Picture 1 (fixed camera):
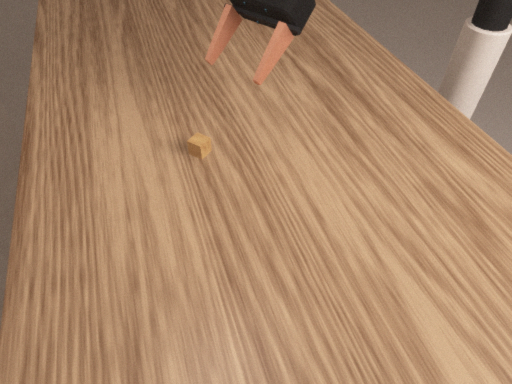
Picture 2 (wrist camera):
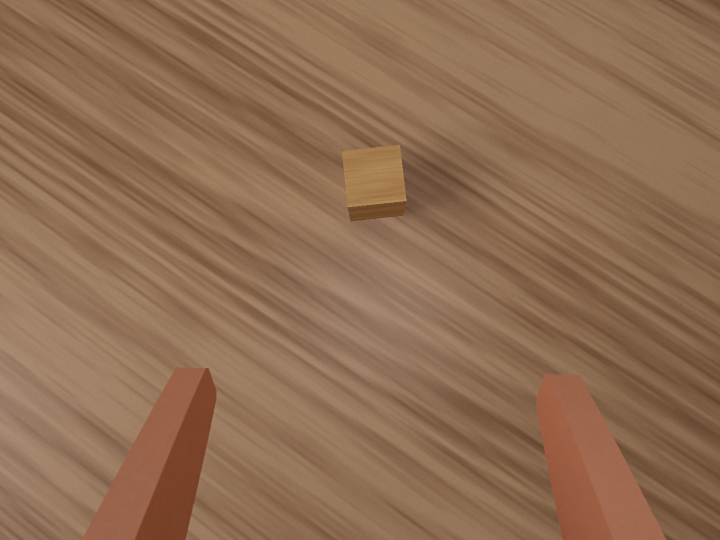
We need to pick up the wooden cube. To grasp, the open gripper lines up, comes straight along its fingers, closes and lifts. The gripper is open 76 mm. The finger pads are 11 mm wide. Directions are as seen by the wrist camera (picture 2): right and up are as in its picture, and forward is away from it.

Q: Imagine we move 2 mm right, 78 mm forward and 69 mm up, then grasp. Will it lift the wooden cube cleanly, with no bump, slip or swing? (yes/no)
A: yes

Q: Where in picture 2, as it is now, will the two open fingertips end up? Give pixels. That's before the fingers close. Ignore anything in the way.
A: (276, 159) and (473, 160)

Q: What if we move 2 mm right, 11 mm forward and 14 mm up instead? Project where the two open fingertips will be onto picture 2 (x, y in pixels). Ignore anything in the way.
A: (233, 313) and (534, 318)

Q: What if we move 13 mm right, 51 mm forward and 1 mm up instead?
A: (296, 344) and (524, 348)

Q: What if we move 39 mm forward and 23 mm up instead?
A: (249, 279) and (495, 282)

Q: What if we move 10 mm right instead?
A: (254, 379) and (583, 385)
